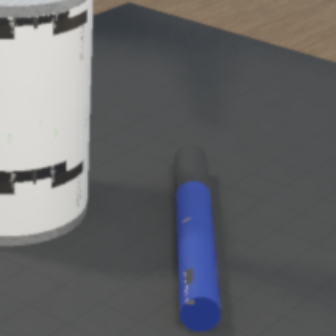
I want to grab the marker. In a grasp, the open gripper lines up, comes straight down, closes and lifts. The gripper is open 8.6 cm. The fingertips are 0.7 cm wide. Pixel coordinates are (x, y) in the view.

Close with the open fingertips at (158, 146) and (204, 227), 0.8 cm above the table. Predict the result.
A finger hits the marker on the way in.
